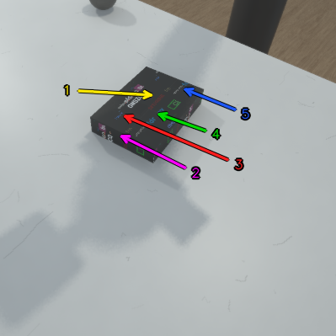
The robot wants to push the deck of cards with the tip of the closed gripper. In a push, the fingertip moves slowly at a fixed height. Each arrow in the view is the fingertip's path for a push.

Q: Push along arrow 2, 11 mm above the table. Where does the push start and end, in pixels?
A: From (185, 167) to (122, 136)

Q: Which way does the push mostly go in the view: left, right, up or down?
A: left

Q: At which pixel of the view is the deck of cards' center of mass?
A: (149, 109)

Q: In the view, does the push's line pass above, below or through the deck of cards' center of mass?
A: Below it

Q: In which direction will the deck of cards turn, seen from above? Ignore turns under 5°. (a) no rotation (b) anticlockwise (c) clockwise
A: c
